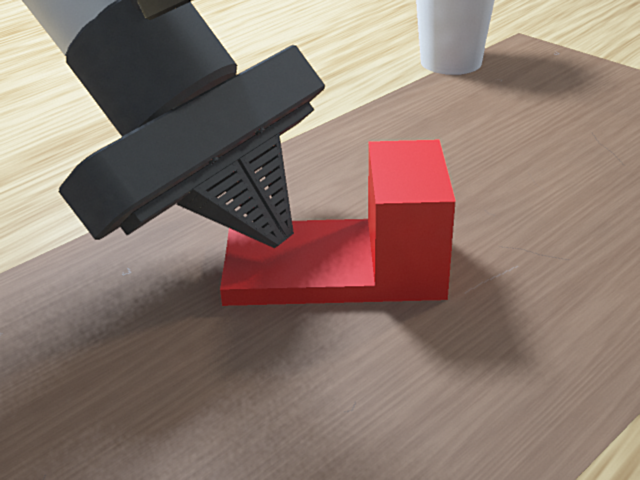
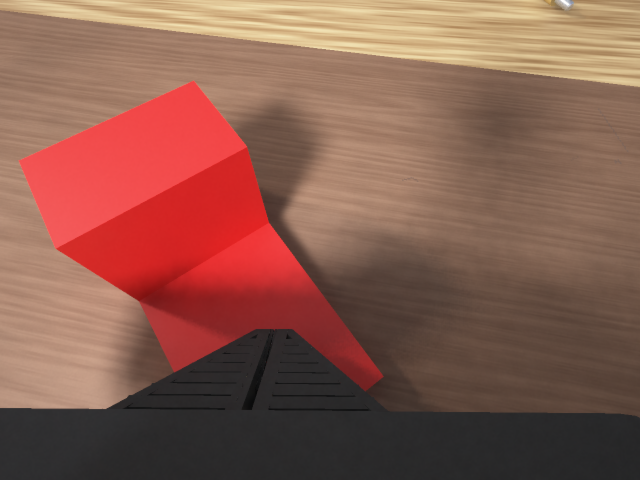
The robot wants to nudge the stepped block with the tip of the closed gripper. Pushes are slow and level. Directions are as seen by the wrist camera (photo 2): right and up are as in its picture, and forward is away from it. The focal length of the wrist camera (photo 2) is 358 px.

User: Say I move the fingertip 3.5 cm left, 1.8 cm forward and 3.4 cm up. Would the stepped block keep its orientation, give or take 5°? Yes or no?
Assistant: Yes
